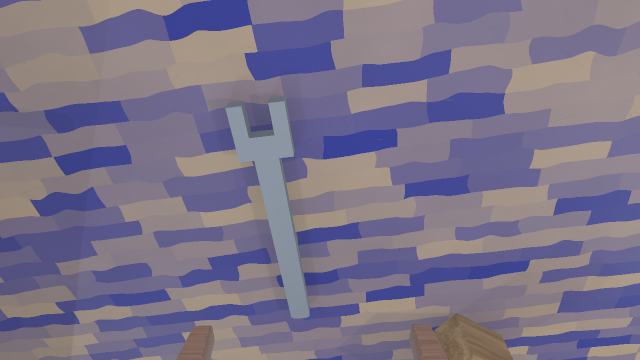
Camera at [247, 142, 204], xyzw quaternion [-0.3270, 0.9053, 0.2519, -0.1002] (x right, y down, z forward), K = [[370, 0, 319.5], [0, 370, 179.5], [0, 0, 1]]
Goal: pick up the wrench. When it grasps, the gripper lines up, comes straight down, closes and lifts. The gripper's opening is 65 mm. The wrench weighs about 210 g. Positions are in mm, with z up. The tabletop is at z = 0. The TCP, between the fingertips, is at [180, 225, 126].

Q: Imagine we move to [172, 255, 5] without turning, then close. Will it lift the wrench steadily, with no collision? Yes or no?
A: Yes

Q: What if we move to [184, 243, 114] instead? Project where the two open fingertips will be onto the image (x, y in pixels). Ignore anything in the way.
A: [183, 325] and [359, 324]

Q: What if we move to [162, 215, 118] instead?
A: [276, 320] and [459, 319]

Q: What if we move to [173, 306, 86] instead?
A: [158, 350] and [285, 349]

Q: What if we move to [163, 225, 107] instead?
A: [261, 308] and [428, 307]

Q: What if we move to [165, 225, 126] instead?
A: [249, 349] and [438, 347]

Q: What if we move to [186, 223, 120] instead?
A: [204, 307] and [398, 306]
